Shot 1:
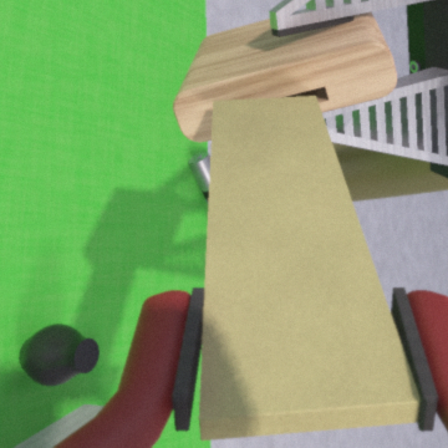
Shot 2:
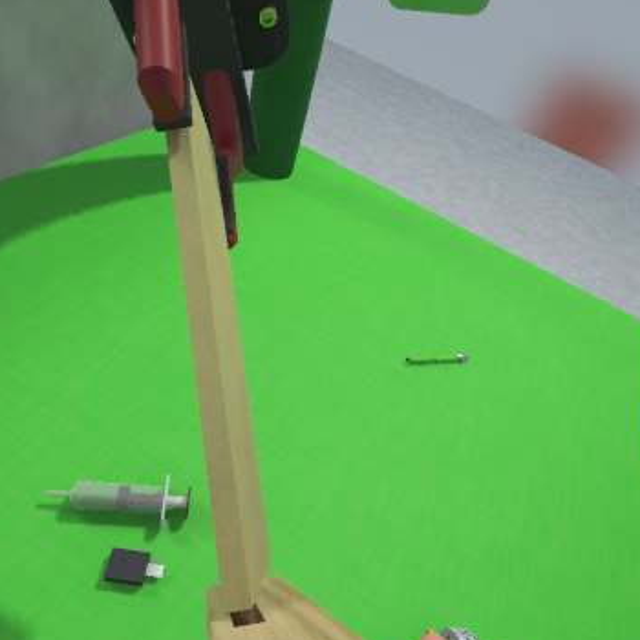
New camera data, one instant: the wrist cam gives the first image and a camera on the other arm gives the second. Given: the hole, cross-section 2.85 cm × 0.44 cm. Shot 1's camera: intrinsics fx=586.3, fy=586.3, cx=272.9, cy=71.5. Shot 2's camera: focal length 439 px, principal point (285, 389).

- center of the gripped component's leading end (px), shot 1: (265, 104)
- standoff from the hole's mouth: 2.5 mm
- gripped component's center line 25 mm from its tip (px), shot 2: (233, 437)
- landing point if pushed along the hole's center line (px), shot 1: (265, 100)
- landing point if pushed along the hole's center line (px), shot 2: (253, 598)
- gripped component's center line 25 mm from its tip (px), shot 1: (271, 150)
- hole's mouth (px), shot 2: (241, 604)
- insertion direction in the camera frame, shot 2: [0.12, 0.96, -0.25]
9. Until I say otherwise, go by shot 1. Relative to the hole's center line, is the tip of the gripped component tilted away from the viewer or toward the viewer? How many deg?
1° toward
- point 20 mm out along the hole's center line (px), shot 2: (230, 479)
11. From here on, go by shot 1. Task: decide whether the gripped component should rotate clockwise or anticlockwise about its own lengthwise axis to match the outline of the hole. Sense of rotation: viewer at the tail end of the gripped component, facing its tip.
anticlockwise
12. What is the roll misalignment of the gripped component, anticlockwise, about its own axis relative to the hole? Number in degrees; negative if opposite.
-15
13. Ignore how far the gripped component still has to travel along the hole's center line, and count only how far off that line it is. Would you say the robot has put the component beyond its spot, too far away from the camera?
No
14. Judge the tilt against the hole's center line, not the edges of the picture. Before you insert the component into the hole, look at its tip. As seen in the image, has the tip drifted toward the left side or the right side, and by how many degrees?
The left side, 6 degrees
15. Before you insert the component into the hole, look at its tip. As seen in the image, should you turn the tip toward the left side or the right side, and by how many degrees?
The right side, 6 degrees
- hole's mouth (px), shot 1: (277, 105)
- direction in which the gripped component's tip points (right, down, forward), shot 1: [-0.08, -0.38, 0.92]
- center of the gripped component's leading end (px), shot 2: (252, 583)
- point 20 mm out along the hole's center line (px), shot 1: (275, 139)
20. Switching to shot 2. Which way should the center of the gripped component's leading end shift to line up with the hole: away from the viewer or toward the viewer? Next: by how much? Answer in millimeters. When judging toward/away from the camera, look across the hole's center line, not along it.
3.0 mm toward
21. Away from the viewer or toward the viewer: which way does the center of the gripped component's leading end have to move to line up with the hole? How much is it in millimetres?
3.0 mm toward
